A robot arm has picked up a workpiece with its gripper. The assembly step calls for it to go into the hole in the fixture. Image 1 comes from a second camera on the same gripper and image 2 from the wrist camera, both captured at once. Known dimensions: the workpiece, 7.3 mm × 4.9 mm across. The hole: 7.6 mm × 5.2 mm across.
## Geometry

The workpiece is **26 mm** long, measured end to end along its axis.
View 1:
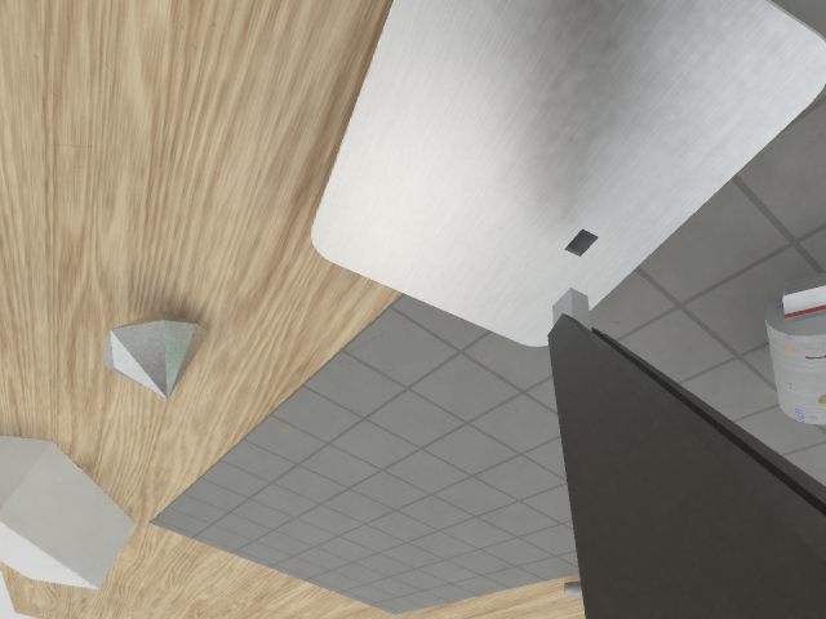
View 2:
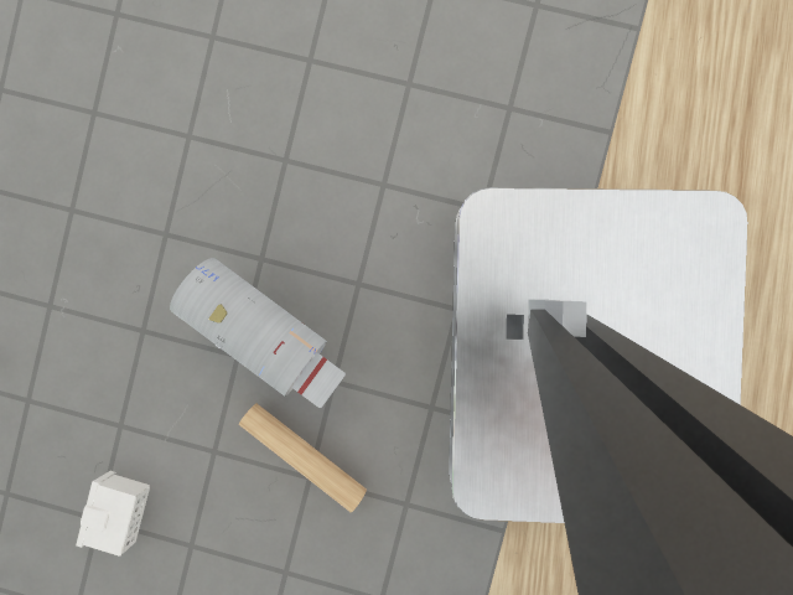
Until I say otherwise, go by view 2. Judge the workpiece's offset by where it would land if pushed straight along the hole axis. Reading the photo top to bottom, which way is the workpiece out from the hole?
Toward the top
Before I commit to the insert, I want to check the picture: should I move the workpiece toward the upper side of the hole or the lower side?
Move it toward the lower side in the picture.
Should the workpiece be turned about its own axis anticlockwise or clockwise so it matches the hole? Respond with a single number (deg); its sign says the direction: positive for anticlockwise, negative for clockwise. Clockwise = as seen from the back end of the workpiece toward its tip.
0
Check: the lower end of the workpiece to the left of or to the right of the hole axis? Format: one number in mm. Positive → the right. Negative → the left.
2
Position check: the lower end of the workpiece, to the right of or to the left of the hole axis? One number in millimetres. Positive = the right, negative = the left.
2
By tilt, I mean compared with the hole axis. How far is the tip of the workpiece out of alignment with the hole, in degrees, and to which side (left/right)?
2 degrees, left
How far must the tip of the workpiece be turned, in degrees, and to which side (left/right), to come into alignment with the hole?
2 degrees, right
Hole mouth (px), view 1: (581, 243)
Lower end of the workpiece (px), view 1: (569, 300)
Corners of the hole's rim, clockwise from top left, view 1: (582, 228), (598, 237), (580, 257), (564, 249)
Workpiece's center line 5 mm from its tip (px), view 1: (570, 314)
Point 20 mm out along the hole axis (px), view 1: (590, 292)
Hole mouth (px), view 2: (514, 327)
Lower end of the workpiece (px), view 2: (537, 313)
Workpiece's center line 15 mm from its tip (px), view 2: (556, 316)
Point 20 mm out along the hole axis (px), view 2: (531, 333)
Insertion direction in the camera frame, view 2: [0.04, -0.02, 1.00]
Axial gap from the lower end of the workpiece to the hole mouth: 19 mm
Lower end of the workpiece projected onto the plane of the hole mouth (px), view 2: (521, 309)
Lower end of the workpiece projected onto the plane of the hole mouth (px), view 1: (563, 254)
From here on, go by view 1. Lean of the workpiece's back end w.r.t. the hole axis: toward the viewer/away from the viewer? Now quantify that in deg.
1 deg toward
